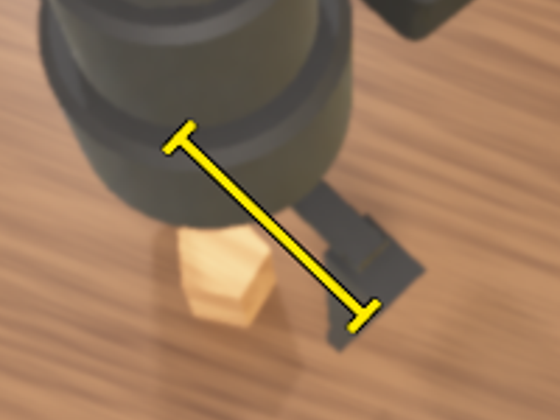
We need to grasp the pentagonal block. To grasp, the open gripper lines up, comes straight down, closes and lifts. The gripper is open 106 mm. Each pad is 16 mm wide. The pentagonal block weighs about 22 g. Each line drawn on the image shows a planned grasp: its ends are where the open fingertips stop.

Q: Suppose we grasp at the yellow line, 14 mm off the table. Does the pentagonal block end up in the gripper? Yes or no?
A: No
